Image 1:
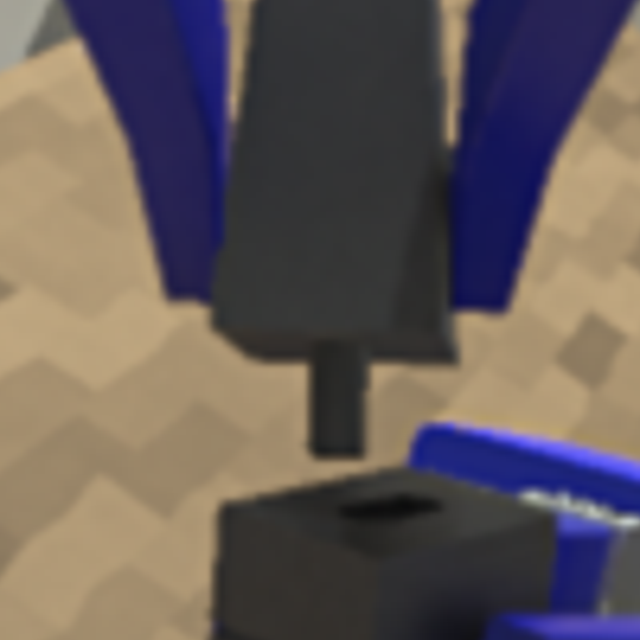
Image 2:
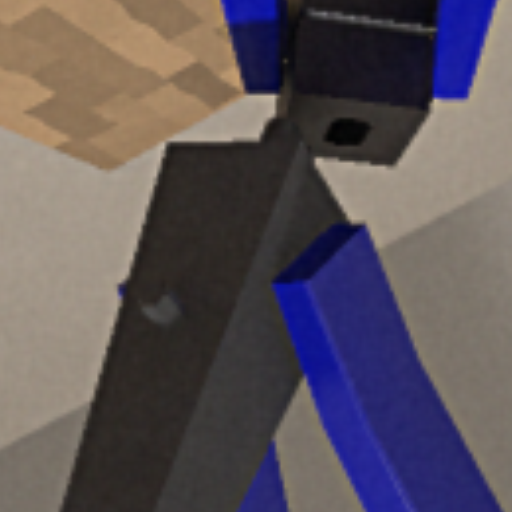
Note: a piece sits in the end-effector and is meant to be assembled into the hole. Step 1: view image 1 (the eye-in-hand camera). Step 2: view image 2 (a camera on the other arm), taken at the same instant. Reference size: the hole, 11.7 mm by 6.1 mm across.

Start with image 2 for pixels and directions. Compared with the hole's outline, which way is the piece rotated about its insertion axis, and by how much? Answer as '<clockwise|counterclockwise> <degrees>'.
counterclockwise 34
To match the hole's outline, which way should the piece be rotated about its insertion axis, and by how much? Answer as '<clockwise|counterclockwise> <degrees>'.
clockwise 34
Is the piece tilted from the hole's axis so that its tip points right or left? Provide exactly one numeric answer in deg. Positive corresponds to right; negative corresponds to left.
13
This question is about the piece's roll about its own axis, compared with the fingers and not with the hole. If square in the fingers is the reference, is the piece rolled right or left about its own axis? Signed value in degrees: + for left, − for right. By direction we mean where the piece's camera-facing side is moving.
-7
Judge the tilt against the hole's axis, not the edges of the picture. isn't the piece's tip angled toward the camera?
no
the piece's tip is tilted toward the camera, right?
no
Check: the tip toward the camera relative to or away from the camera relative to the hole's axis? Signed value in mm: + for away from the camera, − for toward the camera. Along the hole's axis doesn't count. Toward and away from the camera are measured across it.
-2
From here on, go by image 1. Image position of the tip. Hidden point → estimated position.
(336, 457)
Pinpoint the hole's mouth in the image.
(391, 508)
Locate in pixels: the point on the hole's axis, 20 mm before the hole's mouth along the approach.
(412, 286)
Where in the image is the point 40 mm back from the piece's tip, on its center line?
(352, 25)
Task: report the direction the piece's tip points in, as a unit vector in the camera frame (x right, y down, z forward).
[-0.04, 1.00, -0.02]
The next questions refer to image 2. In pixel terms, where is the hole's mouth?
(347, 132)
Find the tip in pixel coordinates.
(291, 139)
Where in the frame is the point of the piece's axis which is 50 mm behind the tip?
(167, 458)
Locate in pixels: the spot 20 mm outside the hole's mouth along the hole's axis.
(337, 265)
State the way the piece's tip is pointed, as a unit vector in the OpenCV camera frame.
[0.26, -0.81, 0.52]
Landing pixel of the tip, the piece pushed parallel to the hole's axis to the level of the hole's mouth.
(292, 122)
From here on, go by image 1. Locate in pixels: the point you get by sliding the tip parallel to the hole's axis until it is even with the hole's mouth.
(334, 484)
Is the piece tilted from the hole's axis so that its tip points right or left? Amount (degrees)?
Right, 3°
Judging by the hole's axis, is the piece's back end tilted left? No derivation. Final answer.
Yes
